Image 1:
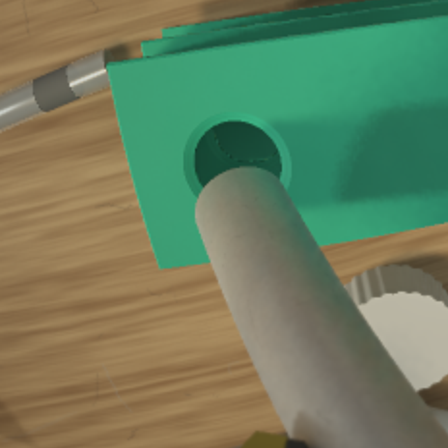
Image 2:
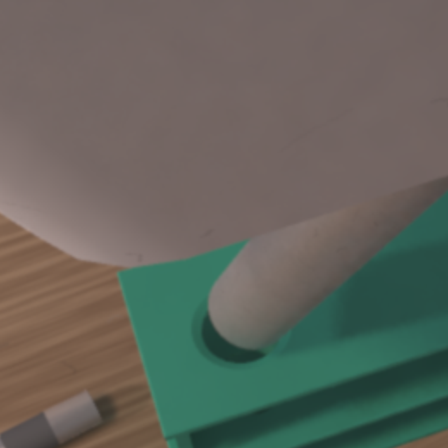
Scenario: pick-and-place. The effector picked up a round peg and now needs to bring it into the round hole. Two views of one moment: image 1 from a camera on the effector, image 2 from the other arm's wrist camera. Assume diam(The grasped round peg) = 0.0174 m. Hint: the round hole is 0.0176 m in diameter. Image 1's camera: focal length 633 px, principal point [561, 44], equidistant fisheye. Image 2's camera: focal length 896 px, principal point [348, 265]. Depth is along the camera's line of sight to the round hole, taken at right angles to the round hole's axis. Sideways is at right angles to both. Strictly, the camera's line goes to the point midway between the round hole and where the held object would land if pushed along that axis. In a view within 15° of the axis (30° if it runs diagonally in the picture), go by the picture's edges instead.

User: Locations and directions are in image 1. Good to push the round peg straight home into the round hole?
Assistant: No. Swing the round peg's back end 23° to the left and 8° nearer to the camera, pivoting on its tip. Shift the round peg 3 mm to the left and 3 mm nearer to the camera. Then guide it straight in.
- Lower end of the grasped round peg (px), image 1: [241, 208]
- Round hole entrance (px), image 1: [236, 166]
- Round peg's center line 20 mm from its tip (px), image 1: [278, 284]
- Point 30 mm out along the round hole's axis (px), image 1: [217, 236]
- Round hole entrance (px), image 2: [241, 325]
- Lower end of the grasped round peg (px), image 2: [249, 308]
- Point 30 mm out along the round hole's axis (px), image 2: [232, 242]
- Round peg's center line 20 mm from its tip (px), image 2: [284, 271]
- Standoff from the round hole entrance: 12 mm
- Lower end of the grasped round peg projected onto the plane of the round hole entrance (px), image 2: [252, 337]
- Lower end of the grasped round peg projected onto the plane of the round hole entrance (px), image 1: [247, 184]
